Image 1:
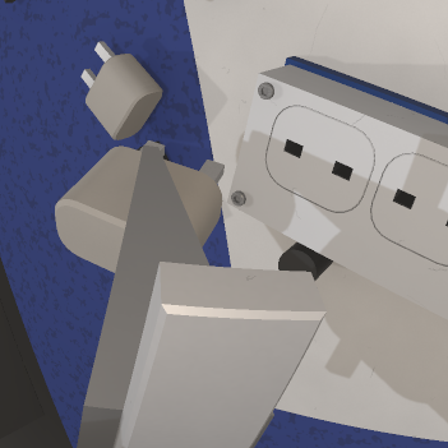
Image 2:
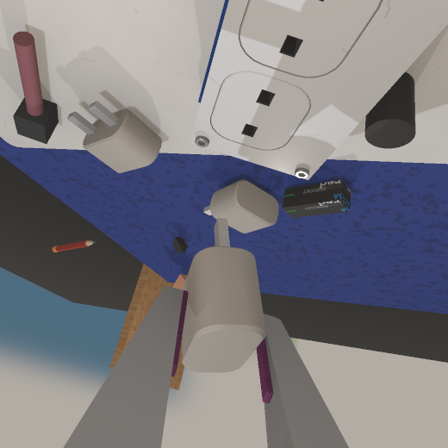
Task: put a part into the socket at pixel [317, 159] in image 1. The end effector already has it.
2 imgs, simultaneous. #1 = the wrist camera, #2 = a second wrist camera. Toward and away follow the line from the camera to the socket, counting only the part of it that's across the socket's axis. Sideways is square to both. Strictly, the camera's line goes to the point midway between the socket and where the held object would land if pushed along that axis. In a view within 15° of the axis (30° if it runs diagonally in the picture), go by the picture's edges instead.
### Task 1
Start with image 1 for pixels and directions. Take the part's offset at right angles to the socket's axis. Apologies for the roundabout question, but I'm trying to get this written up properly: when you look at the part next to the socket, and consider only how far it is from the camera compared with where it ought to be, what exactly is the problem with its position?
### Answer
It's too far from the camera

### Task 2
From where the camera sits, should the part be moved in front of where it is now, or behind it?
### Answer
in front

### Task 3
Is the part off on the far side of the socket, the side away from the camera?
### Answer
Yes

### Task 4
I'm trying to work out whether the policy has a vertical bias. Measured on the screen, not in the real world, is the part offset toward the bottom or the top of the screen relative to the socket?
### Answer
Top

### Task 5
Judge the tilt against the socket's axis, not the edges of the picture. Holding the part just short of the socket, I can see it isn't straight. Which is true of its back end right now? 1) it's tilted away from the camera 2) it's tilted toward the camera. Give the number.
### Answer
2

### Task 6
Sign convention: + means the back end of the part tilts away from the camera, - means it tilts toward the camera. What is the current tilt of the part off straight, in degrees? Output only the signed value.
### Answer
-1.7

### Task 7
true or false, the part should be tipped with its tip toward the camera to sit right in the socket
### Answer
true

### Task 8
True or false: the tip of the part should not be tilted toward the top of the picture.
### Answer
True
